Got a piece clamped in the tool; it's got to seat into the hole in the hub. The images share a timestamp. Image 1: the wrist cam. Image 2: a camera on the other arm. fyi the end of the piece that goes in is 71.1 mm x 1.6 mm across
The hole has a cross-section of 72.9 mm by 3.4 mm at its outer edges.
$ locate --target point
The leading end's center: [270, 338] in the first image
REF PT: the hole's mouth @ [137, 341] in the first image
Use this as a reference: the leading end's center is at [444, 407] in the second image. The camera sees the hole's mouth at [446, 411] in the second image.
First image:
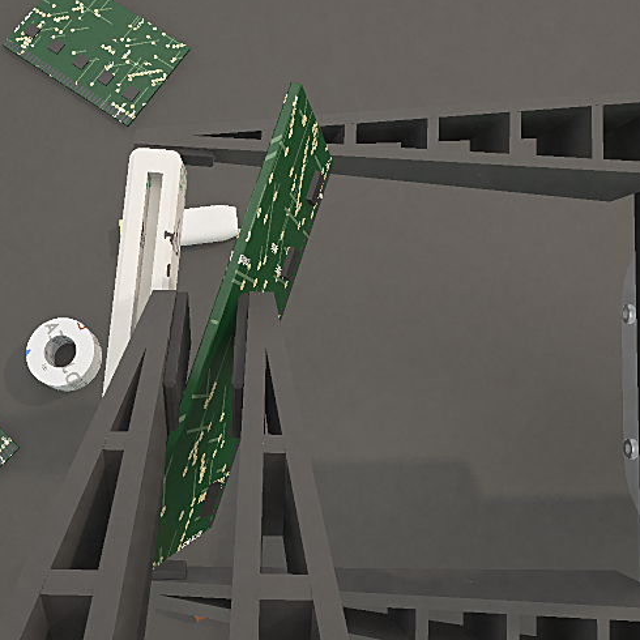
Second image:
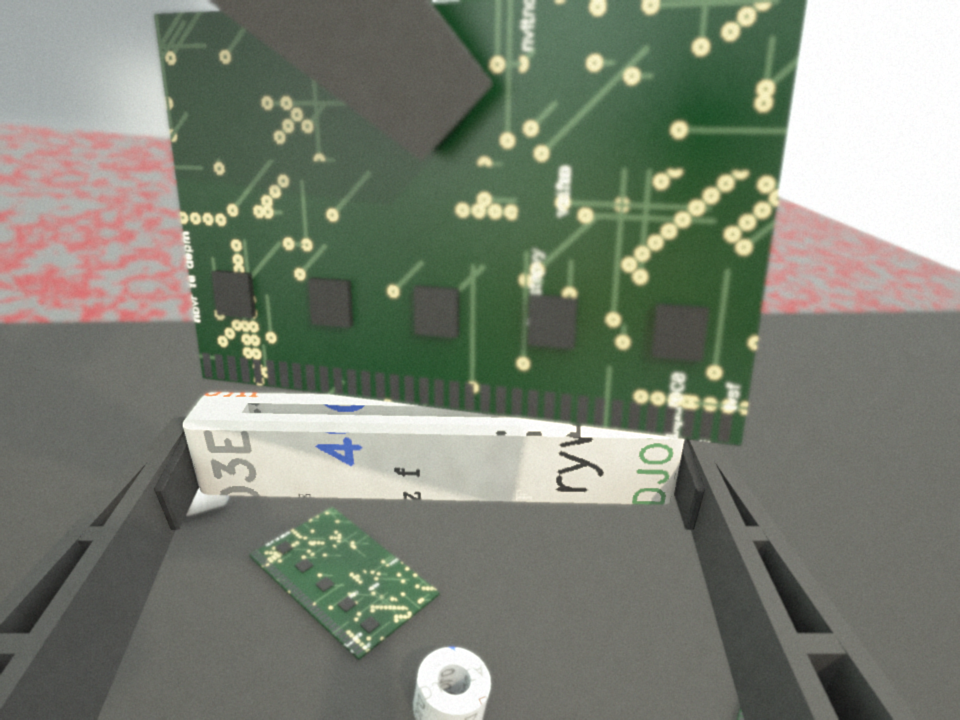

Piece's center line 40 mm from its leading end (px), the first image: [223, 326]
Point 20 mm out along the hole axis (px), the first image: [121, 338]
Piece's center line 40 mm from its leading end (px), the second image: [441, 66]
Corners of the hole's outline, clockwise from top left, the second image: [247, 402], [649, 410], [653, 420], [241, 413]
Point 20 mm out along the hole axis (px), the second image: [443, 310]
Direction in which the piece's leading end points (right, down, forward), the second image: [-0.01, 0.95, 0.32]
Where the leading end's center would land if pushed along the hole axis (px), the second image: [447, 521]
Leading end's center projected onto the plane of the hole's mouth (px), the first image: [270, 341]

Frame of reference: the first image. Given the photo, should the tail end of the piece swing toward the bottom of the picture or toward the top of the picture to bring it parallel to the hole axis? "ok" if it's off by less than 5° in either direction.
ok

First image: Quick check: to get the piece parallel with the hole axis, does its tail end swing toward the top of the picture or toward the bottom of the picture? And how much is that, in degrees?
Down, 0.9°

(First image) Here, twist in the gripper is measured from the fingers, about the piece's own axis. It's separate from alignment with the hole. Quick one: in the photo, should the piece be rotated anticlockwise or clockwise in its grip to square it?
It should be rotated anticlockwise in its grip.

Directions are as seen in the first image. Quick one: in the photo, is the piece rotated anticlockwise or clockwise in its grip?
It's rotated clockwise in its grip.

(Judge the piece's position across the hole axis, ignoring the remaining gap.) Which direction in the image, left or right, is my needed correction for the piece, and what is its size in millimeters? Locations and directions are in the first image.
Left, 28 mm

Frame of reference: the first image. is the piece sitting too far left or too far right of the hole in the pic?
too far right

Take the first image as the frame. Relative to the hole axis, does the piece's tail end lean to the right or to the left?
Left

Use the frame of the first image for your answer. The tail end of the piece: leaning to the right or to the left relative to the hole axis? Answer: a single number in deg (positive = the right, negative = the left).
-9.9

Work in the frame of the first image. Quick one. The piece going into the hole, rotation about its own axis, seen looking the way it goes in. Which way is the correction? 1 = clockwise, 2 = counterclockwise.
2

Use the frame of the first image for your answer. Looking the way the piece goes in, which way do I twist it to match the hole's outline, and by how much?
Counterclockwise, 14.3°

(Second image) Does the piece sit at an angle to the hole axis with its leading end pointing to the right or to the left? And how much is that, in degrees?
Left, 1.0°
